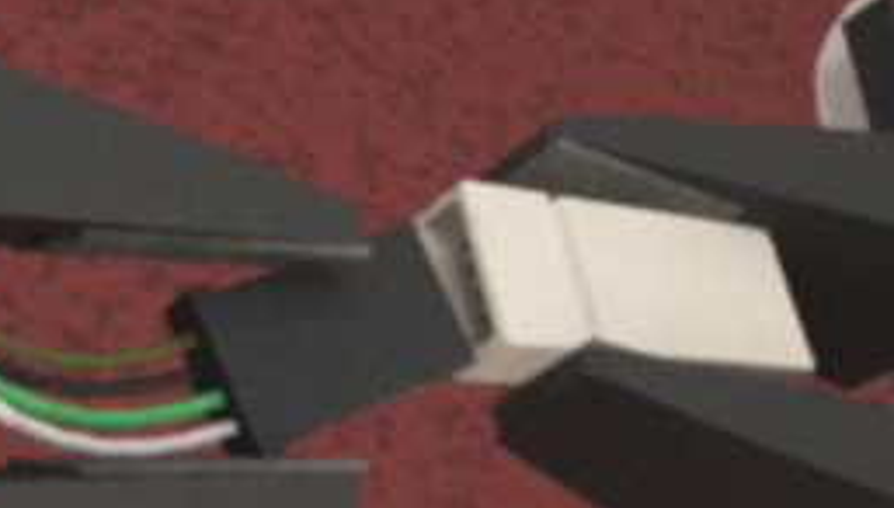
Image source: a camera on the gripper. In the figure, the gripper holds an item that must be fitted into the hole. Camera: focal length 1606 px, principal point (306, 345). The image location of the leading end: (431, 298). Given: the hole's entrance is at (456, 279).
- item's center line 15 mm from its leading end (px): (290, 353)
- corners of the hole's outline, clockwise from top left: (420, 226), (457, 197), (495, 335), (456, 362)
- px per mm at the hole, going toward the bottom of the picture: 11.6
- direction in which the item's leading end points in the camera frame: [0.80, -0.31, 0.52]
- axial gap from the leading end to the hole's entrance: 3 mm
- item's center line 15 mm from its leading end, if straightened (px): (288, 283)
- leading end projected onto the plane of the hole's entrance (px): (454, 300)
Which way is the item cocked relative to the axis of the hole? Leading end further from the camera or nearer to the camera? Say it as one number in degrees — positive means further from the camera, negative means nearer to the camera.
-1
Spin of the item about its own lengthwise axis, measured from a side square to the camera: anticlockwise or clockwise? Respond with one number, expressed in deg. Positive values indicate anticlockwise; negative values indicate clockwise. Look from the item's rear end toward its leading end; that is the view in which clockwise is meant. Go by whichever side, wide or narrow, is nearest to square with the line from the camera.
6
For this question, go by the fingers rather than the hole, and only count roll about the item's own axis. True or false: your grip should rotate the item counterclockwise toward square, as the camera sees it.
False
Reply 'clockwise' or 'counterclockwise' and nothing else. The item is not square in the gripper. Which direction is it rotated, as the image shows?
counterclockwise
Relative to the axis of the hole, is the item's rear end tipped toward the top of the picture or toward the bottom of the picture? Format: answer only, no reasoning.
down
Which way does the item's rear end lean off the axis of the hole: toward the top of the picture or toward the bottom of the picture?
down
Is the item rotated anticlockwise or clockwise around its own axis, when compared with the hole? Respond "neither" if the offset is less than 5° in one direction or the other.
clockwise
